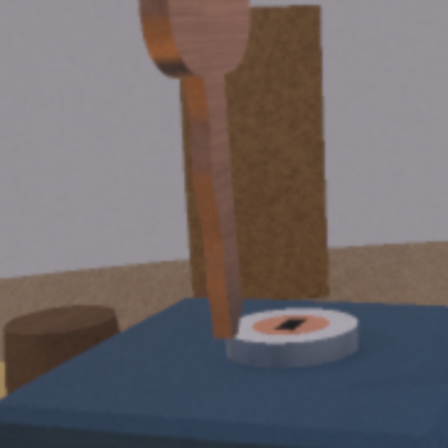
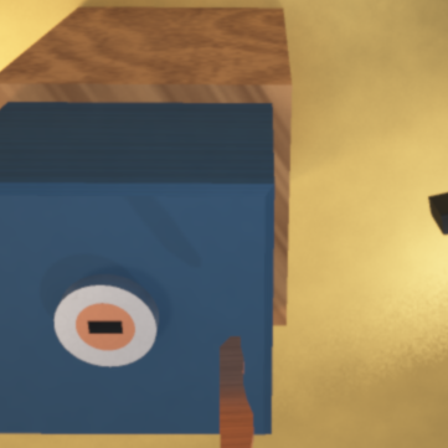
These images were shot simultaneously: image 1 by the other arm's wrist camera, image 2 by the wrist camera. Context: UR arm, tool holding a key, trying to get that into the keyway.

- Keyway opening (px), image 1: (291, 324)
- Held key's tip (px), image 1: (226, 336)
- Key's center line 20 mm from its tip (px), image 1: (211, 182)
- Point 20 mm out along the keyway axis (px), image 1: (285, 198)
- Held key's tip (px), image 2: (235, 341)
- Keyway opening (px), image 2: (105, 327)
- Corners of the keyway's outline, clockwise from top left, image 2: (87, 320), (121, 320), (123, 333), (89, 333)
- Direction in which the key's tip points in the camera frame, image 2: [-0.07, -0.41, 0.91]
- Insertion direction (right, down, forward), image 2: [0.00, -0.42, 0.91]
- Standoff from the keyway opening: 5.6 mm
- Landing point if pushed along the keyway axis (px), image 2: (236, 322)
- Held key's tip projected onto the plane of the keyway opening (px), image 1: (229, 378)

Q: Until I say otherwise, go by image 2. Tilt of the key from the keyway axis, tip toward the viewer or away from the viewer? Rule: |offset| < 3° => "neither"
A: neither

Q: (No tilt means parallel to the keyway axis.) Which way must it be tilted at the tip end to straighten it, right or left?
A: right

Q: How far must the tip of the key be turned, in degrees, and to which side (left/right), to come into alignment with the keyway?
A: 3.8 degrees, right

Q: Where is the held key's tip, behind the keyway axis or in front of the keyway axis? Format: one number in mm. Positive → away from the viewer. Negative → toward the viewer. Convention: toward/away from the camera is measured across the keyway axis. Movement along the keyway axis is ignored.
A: -7.0

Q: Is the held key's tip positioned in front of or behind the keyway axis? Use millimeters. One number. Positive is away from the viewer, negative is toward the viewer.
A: -7.0
